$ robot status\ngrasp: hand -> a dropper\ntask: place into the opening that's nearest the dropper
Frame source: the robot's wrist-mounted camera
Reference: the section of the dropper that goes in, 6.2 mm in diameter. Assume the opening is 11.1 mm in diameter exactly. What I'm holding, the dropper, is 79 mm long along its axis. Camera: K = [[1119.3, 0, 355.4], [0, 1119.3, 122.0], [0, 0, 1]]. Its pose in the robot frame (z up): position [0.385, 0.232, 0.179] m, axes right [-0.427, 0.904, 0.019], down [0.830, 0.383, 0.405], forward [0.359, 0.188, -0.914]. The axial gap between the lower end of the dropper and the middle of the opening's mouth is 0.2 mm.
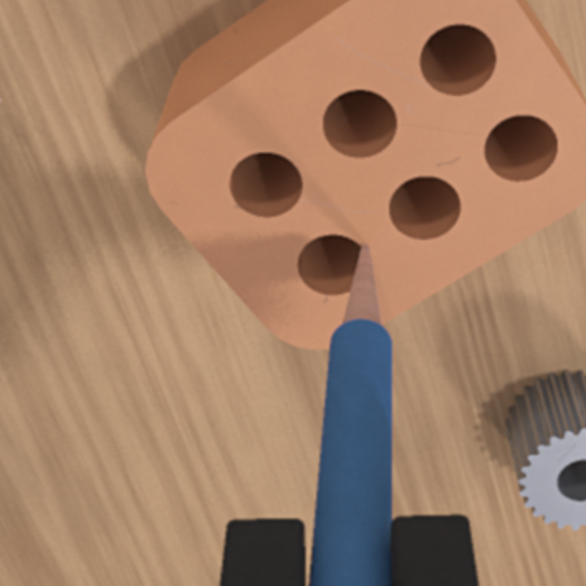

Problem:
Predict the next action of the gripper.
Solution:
Tilt the dropper's tail end 3° right, pivoting on its tip. Move the dropper 5 mm left and 3 mm farther from the camera. Then slide it straight in.
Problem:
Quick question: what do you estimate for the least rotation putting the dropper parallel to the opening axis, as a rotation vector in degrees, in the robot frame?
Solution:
[-3, 0, 0]
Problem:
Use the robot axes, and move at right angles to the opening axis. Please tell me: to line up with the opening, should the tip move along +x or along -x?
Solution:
+x
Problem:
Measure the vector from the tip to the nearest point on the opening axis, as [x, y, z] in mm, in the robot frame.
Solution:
[5.0, -3.2, 0.0]
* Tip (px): (365, 247)
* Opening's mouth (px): (332, 265)
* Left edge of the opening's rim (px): (297, 266)
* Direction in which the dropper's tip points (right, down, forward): [0.03, -0.39, 0.92]
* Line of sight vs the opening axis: 31°
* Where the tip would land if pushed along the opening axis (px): (365, 247)
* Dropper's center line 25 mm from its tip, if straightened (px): (370, 342)
